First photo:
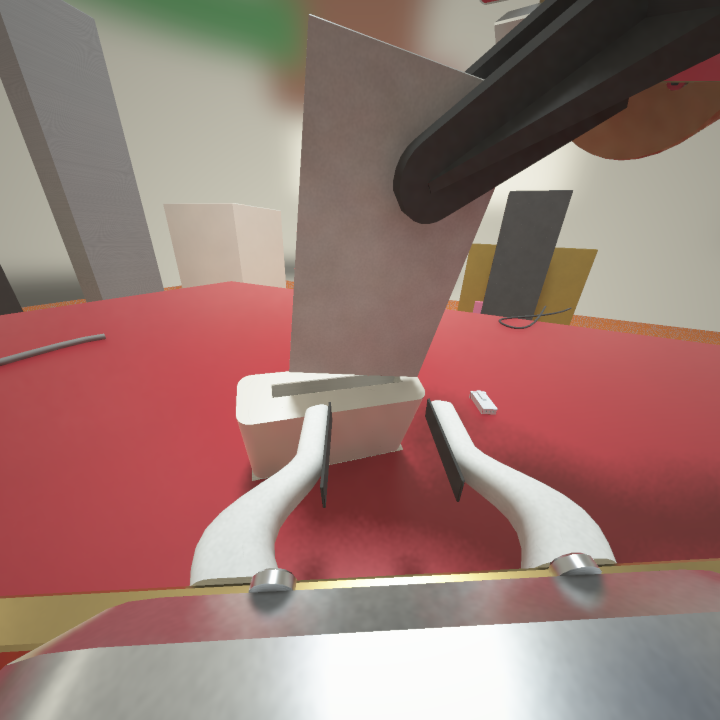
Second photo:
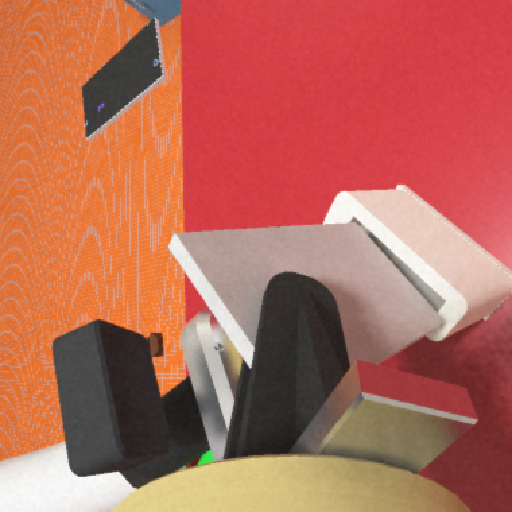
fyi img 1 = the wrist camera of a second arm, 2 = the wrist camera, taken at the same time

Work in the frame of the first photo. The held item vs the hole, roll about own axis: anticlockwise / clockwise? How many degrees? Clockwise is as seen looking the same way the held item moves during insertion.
7° clockwise
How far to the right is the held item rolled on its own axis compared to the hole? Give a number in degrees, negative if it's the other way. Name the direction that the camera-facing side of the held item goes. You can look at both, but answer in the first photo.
-7
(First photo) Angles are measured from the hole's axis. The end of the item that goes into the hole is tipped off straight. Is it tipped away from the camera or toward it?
toward
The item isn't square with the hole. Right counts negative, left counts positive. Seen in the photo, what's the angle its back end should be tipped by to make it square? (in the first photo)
2°
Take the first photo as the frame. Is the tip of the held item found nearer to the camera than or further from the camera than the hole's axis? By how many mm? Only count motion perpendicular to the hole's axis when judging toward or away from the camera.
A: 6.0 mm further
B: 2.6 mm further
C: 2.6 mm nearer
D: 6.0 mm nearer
B
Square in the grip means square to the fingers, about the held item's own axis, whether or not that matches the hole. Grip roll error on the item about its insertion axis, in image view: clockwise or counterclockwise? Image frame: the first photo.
clockwise
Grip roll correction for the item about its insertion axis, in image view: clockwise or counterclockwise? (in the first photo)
counterclockwise
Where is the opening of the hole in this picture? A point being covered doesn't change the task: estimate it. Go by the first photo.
[340, 383]
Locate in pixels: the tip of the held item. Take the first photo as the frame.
[356, 371]
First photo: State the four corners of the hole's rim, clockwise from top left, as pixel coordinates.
[271, 385], [396, 371], [401, 381], [272, 397]
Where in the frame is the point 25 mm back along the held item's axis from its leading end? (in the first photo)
[367, 322]
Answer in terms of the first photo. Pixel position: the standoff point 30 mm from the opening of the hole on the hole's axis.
[347, 331]
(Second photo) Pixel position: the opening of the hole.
[392, 261]
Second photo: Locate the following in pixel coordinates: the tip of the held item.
[394, 273]
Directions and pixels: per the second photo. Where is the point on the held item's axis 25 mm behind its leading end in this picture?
[365, 281]
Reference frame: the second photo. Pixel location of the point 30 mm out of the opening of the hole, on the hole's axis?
[349, 271]
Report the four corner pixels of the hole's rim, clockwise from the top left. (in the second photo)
[352, 215], [445, 301], [436, 312], [346, 227]
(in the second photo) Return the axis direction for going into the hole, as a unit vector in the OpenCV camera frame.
[0.73, -0.17, 0.67]
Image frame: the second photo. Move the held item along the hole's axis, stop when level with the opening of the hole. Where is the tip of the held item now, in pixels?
[402, 270]
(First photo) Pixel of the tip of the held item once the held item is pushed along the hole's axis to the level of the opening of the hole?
[354, 381]
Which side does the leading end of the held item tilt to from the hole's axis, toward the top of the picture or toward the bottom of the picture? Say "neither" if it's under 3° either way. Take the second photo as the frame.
neither
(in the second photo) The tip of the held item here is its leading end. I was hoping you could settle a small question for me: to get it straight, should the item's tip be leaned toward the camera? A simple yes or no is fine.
Yes
